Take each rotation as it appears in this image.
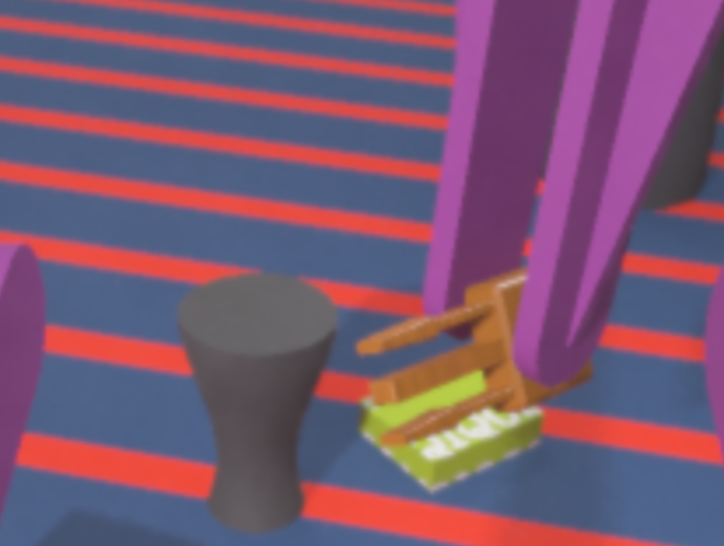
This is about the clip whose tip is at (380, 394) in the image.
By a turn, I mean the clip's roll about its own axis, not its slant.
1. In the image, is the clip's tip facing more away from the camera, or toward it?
toward

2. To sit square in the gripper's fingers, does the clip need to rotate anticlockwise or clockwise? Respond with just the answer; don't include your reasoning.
clockwise

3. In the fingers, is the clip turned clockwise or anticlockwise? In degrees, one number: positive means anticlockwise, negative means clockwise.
30
